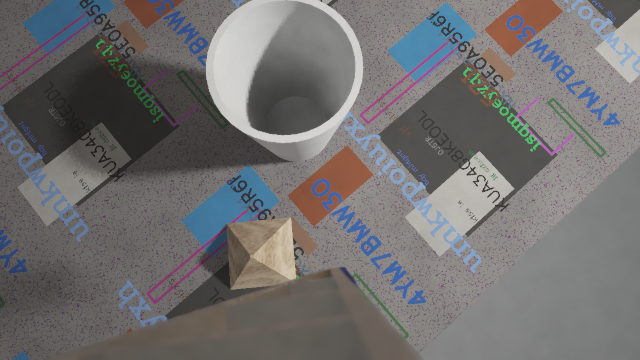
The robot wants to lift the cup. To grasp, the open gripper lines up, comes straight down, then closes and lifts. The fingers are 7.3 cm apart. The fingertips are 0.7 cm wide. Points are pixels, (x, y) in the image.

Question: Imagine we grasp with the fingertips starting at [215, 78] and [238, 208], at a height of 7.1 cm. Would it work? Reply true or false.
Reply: false
